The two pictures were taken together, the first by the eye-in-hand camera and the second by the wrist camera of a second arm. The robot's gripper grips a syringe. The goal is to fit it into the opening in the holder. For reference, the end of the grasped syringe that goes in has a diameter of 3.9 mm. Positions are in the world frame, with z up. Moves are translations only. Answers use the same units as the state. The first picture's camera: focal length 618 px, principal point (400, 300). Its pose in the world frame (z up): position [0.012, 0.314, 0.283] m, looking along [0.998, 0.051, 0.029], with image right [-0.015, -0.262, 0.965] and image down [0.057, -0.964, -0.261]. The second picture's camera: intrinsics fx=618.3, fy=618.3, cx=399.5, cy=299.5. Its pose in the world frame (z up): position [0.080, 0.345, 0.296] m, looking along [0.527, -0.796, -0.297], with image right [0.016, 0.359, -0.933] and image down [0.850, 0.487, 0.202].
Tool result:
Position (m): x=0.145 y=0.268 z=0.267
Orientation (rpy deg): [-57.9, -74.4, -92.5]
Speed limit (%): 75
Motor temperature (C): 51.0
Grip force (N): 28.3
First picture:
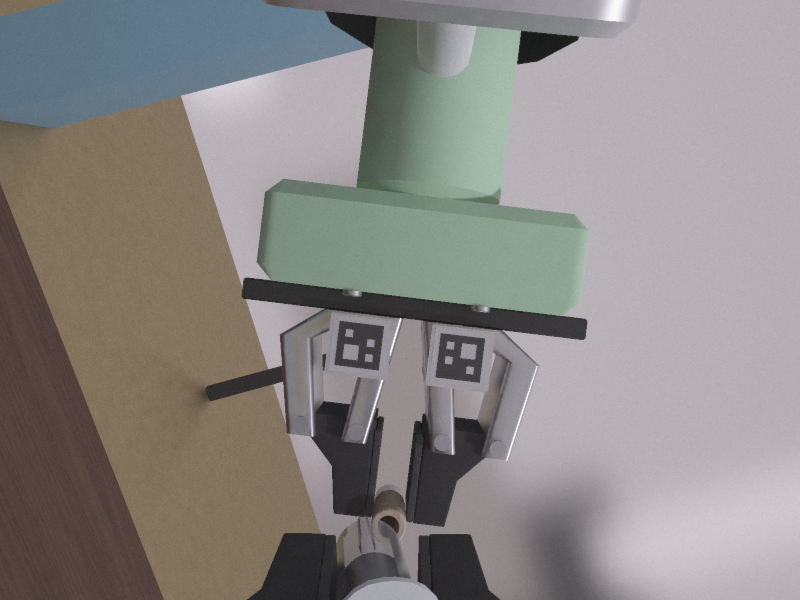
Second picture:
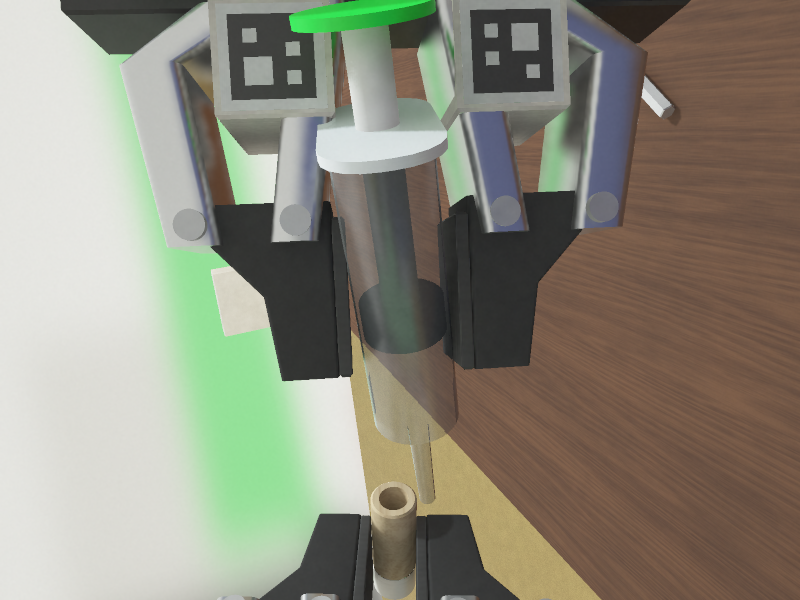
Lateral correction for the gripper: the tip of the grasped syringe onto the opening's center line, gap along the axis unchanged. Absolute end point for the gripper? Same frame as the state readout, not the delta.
x=0.145 y=0.264 z=0.273
